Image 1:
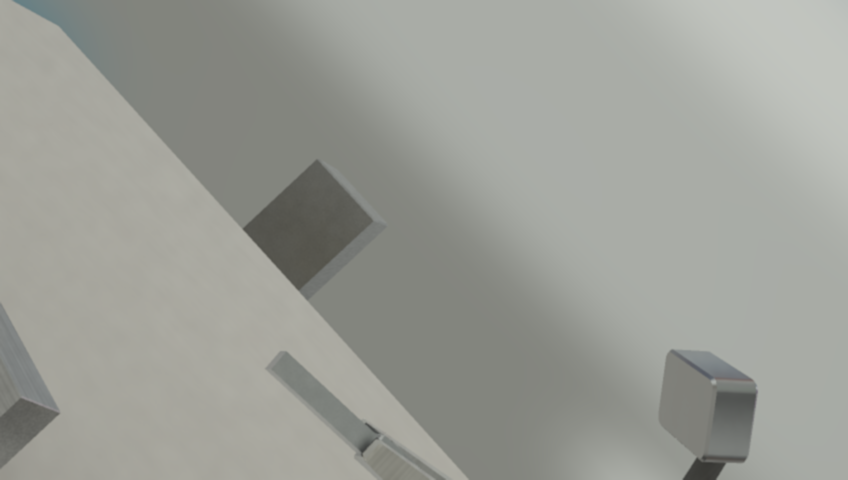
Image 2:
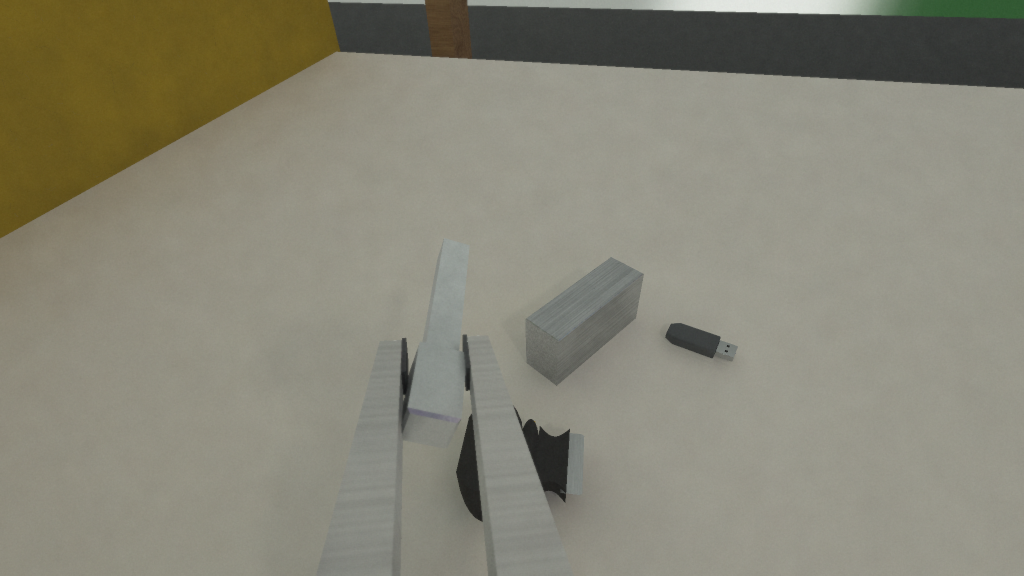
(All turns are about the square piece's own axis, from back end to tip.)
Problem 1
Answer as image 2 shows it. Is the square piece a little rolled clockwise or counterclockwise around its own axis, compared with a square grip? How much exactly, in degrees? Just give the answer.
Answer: 16 deg clockwise

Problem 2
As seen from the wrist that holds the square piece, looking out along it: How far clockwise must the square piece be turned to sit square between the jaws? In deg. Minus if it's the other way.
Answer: -16

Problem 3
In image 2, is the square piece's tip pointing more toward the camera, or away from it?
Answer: Away
